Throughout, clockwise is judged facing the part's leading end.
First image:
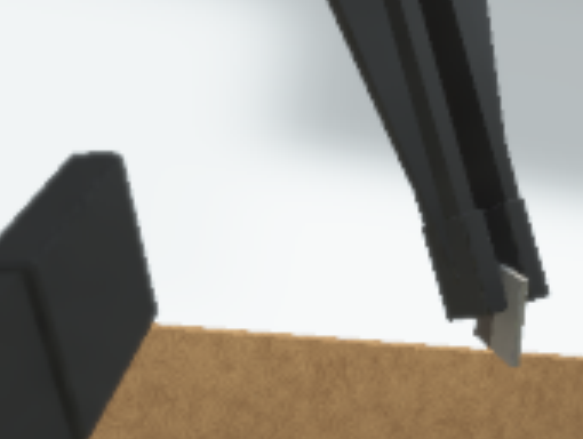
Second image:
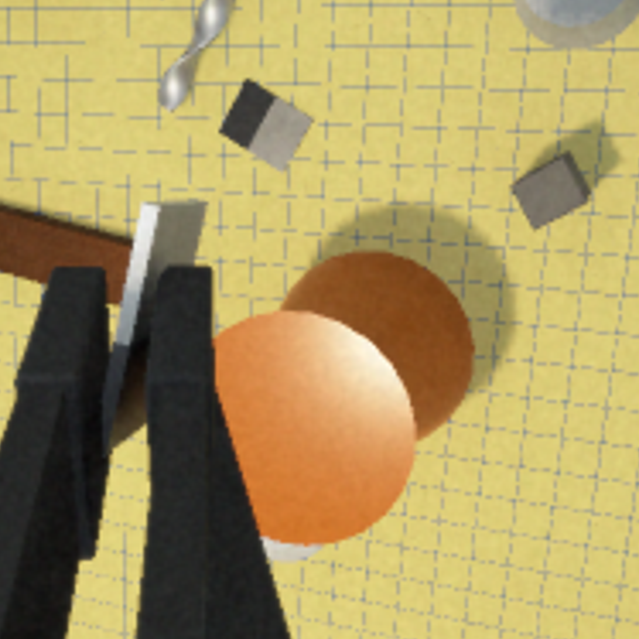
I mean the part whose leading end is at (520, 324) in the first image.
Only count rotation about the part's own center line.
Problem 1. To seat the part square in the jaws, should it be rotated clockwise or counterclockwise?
Counterclockwise
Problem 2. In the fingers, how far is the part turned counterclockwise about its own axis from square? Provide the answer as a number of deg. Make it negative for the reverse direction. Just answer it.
-14
